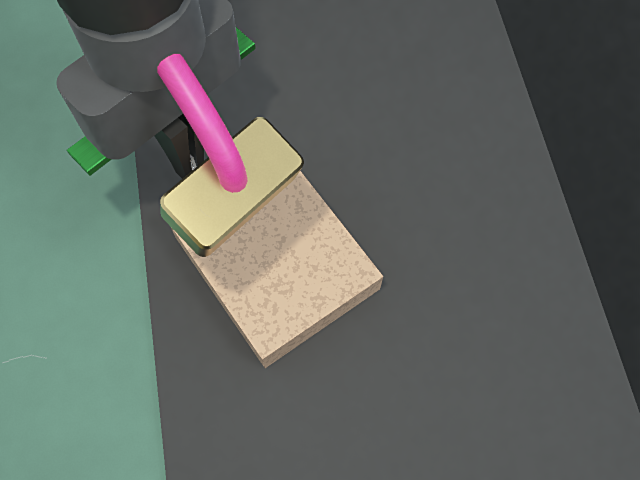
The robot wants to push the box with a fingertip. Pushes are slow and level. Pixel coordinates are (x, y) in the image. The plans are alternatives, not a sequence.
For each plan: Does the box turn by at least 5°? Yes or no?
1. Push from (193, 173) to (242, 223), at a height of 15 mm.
No
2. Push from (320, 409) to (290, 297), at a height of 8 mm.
No
